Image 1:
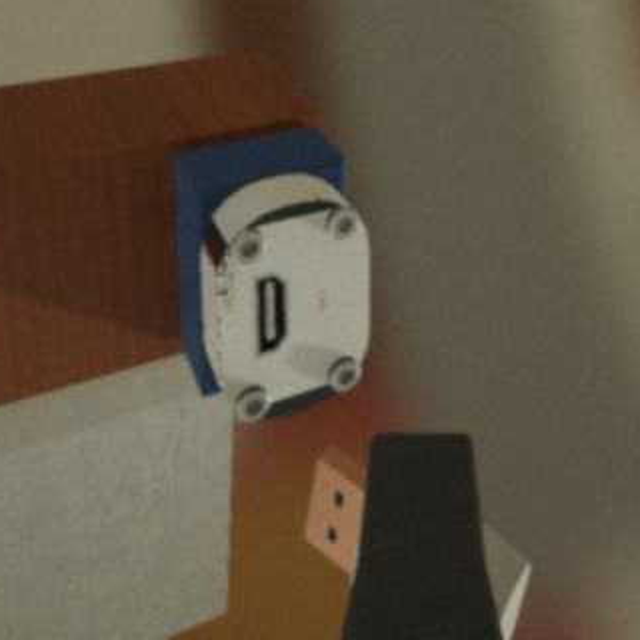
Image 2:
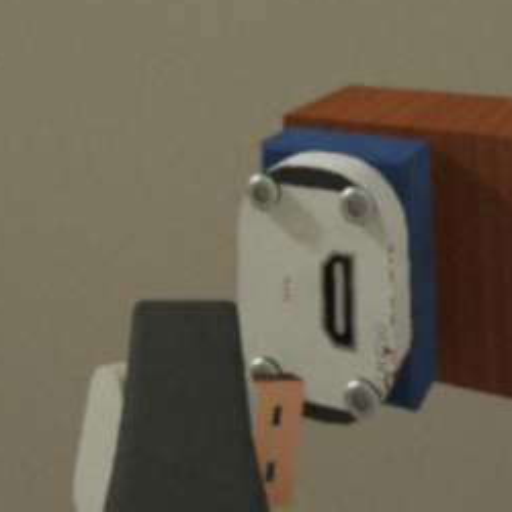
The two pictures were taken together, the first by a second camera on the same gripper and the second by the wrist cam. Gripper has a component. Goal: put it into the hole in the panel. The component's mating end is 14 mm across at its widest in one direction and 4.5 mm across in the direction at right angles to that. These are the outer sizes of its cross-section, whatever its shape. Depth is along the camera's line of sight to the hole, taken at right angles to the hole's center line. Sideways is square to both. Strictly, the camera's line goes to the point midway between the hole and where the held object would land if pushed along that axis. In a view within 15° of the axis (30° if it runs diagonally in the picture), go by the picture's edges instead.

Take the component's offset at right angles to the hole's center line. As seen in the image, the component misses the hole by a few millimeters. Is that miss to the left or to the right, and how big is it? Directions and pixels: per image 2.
To the right, 7.0 mm
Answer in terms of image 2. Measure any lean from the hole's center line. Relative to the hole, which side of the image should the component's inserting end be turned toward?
Left
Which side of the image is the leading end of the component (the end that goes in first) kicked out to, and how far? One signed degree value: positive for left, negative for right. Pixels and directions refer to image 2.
-31°
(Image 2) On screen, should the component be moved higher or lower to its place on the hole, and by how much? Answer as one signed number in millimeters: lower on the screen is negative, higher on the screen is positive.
+1.9 mm
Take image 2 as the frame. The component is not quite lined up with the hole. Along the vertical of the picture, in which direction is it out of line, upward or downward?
Downward
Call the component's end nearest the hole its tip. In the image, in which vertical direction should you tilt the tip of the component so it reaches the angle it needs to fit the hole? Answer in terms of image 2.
Up
